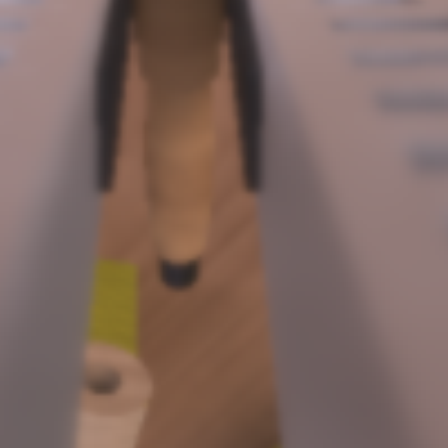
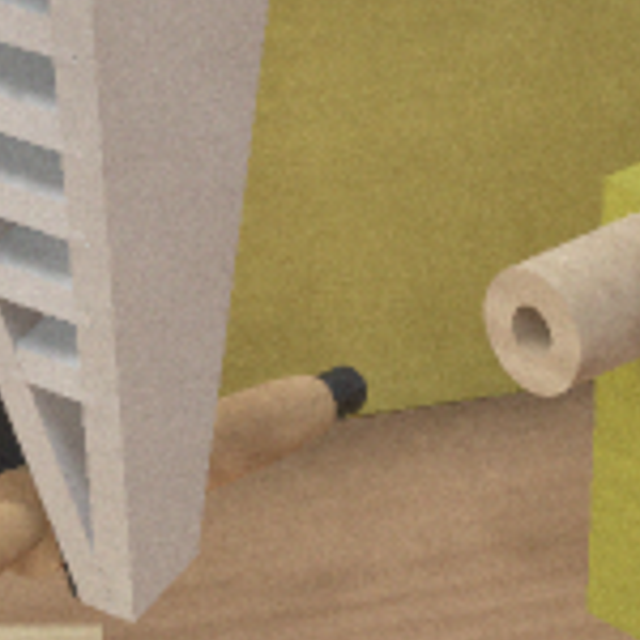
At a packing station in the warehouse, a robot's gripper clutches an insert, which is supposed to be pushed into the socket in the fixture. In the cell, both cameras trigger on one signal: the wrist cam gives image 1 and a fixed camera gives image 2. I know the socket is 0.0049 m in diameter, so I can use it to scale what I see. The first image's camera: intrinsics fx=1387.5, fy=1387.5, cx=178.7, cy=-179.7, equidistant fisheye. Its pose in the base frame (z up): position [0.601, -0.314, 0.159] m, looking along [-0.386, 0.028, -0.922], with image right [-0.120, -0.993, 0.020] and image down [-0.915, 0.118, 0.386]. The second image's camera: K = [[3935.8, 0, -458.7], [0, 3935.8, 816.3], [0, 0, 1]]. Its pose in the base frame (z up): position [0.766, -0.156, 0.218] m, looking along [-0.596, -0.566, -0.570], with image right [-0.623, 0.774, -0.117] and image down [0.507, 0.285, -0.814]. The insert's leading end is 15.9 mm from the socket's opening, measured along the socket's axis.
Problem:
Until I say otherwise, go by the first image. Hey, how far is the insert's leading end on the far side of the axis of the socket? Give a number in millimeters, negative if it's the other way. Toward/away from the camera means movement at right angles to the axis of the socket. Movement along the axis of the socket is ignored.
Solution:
+2.6
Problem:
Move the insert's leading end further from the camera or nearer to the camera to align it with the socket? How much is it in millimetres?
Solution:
Nearer, 2.6 mm
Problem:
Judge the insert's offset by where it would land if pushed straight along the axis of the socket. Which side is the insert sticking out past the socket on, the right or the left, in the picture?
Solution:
right
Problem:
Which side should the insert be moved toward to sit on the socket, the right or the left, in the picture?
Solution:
left
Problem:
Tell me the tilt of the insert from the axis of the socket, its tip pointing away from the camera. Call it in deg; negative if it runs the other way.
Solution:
+13
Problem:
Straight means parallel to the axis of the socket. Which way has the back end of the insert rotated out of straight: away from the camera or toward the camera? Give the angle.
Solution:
Toward the camera, 13°
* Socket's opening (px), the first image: (100, 378)
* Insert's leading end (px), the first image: (179, 275)
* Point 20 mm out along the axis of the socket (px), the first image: (136, 249)
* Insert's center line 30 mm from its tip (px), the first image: (179, 74)
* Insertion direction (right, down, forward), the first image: [-0.22, 0.90, 0.37]
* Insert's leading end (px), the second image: (347, 388)
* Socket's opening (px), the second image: (531, 332)
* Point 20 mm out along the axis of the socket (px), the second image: (354, 411)
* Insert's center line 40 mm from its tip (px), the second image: (52, 513)
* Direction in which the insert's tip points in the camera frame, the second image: [0.72, -0.32, 0.62]
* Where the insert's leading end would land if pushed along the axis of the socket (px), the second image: (487, 326)
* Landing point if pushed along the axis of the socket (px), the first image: (148, 375)
